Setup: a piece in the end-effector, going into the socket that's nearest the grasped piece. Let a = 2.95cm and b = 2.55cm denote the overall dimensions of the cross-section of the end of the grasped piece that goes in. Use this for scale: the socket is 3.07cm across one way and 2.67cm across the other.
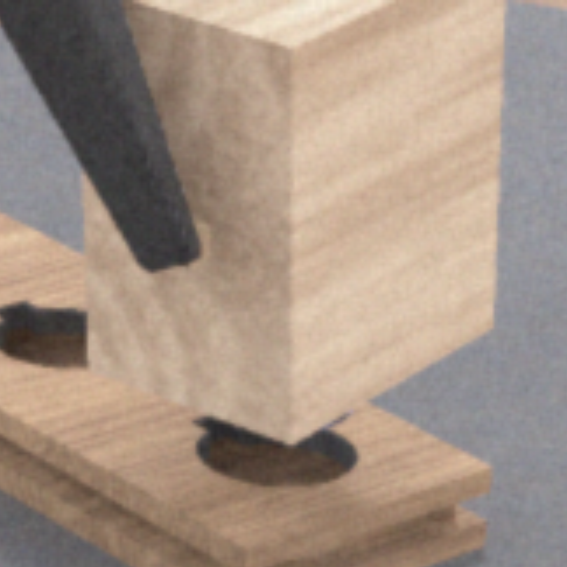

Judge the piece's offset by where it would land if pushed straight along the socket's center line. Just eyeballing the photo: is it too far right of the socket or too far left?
It's too far right.

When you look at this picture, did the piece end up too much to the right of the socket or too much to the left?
right

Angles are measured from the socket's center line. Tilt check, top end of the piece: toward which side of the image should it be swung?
Right

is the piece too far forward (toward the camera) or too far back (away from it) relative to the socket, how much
too far forward, 4 mm

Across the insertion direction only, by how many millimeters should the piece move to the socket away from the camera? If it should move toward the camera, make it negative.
+4 mm

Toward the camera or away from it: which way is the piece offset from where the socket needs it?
Toward

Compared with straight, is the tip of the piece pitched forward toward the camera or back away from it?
The tip is pitched back away from the camera.

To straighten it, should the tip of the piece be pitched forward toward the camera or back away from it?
The tip should be pitched forward toward the camera.

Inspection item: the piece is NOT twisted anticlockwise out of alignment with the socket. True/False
False

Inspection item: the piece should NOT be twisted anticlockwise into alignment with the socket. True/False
True

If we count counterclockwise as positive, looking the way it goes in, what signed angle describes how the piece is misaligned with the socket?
11°
